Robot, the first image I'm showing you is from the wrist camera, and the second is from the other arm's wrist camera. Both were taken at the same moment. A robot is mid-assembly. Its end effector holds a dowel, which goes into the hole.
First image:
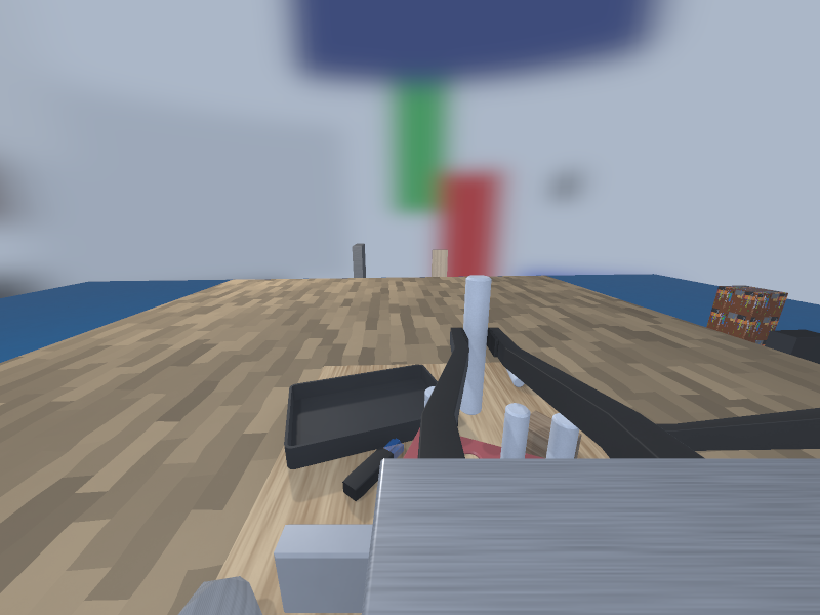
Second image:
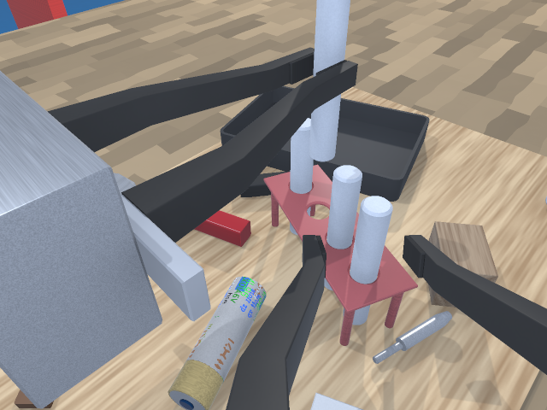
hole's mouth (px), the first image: (470, 459)
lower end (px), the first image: (470, 409)
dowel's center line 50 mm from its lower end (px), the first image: (474, 335)
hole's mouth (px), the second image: (318, 210)
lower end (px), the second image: (322, 155)
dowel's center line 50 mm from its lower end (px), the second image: (328, 65)
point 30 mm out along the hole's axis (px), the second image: (322, 169)
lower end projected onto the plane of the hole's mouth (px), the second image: (318, 207)
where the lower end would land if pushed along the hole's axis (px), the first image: (466, 457)
